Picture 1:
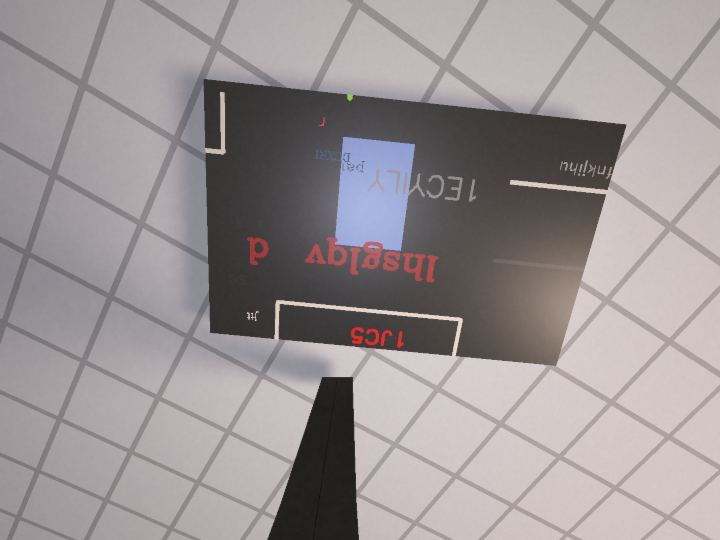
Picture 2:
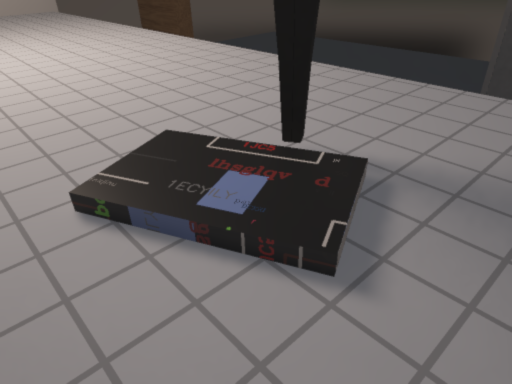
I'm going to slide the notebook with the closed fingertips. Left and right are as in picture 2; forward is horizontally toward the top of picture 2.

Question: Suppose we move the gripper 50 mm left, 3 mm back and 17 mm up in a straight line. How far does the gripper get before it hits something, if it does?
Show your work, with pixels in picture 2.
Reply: Path of the gripper's tip: (293, 139) to (210, 117)
Height above the table: 6 mm to 23 mm
Nothing is in the way.
Answer: All the way
